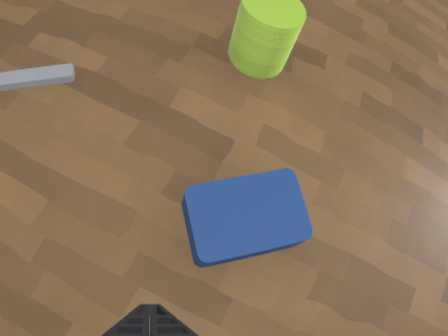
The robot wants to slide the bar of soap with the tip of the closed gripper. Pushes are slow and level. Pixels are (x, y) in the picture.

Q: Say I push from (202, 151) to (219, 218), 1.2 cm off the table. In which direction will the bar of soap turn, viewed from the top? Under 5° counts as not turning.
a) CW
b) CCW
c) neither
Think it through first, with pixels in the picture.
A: In the picture, it goes mostly down.
The center of mass is at (246, 217).
The push's line passes left of the center of mass.
Pushing down, left of the center of mass, turns it counterclockwise.
Answer: b
